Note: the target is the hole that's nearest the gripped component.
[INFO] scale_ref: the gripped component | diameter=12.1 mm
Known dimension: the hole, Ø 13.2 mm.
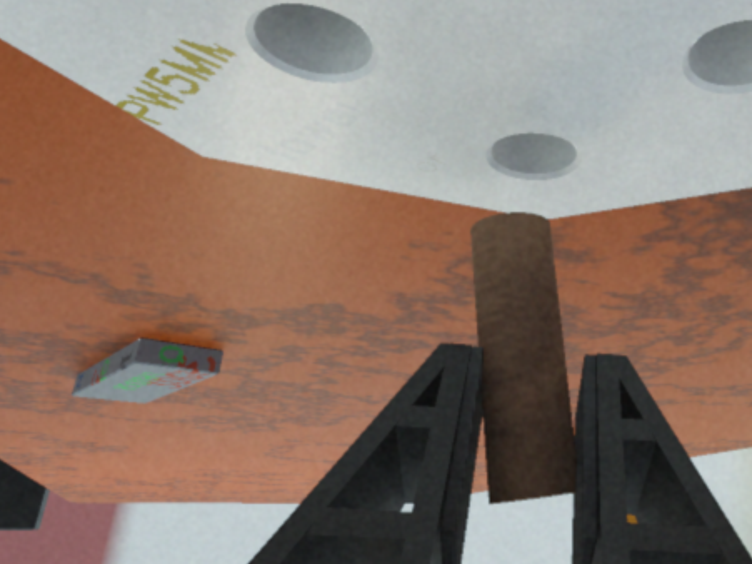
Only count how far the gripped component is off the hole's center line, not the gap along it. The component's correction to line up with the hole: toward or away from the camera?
Toward
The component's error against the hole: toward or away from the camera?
Away
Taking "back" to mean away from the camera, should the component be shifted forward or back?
forward
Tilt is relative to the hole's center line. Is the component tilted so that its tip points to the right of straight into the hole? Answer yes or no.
no
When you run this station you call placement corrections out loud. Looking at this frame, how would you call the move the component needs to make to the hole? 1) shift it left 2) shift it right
2
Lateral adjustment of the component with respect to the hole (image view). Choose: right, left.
Right
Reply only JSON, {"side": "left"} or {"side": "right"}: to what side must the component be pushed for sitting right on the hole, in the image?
{"side": "right"}
